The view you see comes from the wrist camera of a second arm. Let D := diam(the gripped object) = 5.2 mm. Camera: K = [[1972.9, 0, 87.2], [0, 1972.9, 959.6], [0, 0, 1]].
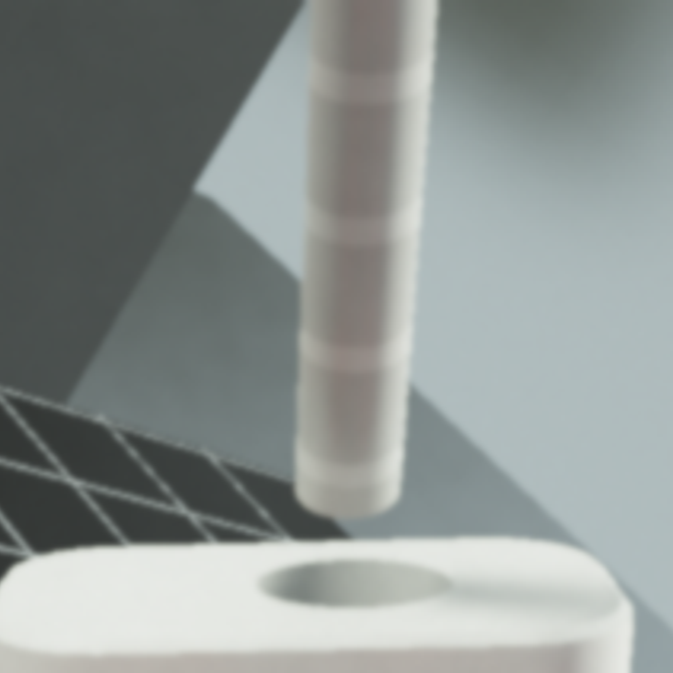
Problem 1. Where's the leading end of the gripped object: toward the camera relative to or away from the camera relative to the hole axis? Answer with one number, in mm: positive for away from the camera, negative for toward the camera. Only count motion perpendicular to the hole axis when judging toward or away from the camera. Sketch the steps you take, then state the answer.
Tip at (347, 488), hole at (352, 582)
Gap along the axis ≈ 5.3 mm
Pushed straight in, it lands at (345, 591)
Its miss has a component of 8.6 px toward the camera
Scale that way ≈ 4.95 px/mm
Offset = 8.6 / 4.95 = 1.7 mm
Answer: -1.7
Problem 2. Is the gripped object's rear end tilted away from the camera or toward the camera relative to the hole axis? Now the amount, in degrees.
Toward, 22°
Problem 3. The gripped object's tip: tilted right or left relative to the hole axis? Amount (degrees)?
Left, 2°
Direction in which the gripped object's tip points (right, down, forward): [0.05, 0.68, 0.73]
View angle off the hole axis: 75°
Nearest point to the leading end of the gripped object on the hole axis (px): (354, 481)
